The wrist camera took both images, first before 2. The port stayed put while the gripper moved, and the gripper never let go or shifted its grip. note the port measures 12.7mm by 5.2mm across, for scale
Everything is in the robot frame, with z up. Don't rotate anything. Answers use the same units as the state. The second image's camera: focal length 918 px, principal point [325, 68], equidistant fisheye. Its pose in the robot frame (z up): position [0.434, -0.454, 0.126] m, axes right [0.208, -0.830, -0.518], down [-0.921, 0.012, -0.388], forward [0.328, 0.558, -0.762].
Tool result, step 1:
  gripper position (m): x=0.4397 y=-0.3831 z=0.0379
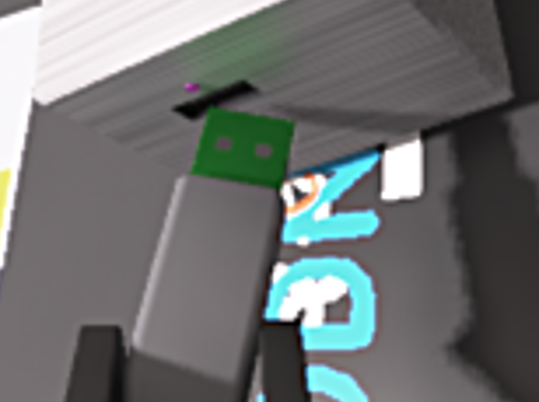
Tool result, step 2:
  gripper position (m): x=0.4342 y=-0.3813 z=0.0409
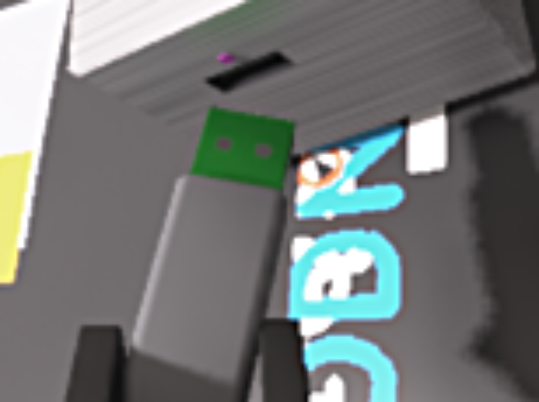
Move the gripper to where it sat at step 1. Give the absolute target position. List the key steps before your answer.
Now at x=0.4342 y=-0.3813 z=0.0409
Move by x=0.0055 y=-0.0018 z=-0.0030
x: 0.4342 + 0.0055 = 0.4397
y: -0.3813 - 0.0018 = -0.3831
z: 0.0409 - 0.0030 = 0.0379
Final answer: x=0.4397 y=-0.3831 z=0.0379
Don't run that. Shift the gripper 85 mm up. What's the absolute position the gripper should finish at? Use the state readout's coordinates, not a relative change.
x=0.4342 y=-0.3813 z=0.1259
